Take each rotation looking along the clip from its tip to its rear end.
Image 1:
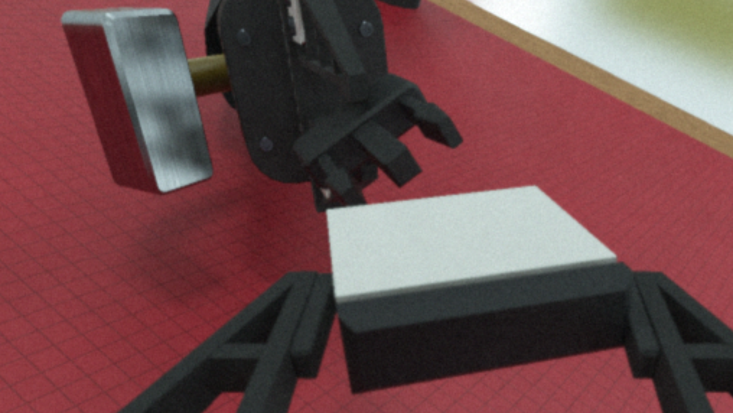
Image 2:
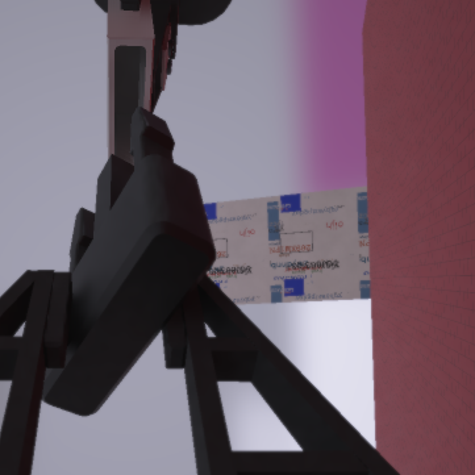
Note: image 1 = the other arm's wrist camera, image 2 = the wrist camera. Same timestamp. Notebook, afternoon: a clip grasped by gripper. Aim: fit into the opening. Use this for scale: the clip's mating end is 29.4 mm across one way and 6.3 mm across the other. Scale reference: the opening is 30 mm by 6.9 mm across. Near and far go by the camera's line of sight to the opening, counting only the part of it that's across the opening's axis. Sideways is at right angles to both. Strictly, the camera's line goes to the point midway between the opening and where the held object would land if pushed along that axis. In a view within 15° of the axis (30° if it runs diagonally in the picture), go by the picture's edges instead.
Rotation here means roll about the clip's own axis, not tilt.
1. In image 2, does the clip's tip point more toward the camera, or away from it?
Away
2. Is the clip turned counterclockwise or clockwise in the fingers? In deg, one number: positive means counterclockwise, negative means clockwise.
28
